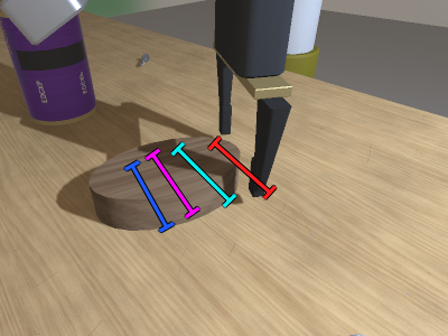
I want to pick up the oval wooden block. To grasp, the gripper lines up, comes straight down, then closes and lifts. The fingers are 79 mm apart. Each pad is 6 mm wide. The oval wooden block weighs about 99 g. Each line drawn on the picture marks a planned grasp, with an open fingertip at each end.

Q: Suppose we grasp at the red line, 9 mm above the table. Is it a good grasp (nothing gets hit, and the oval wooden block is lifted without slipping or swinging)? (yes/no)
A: no
